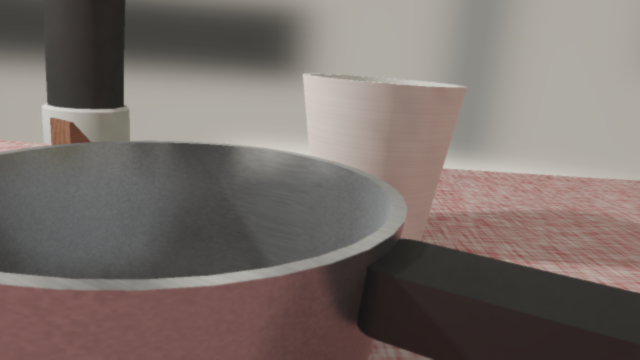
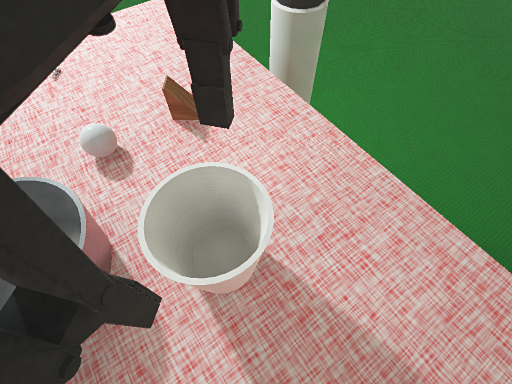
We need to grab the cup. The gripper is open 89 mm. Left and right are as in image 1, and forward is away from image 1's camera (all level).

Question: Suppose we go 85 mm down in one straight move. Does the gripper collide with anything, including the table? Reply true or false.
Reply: true
